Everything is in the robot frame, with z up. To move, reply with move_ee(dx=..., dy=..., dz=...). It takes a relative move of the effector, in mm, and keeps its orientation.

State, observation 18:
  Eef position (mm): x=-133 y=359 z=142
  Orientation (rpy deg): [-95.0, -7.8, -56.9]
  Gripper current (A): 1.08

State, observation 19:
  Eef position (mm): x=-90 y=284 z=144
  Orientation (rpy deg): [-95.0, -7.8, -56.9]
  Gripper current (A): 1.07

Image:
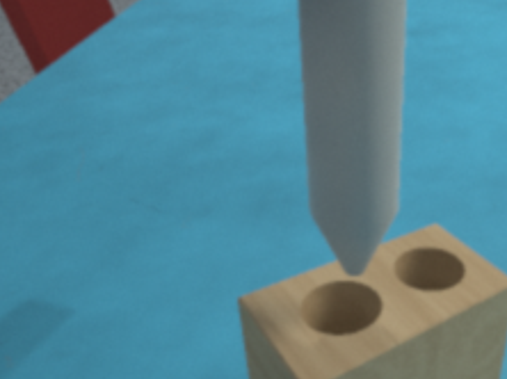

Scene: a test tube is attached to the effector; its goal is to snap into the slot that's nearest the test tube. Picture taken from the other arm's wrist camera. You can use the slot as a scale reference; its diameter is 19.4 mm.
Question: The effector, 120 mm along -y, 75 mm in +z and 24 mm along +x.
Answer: move_ee(dx=24, dy=-120, dz=75)
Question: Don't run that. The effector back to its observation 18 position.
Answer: move_ee(dx=-43, dy=75, dz=-2)
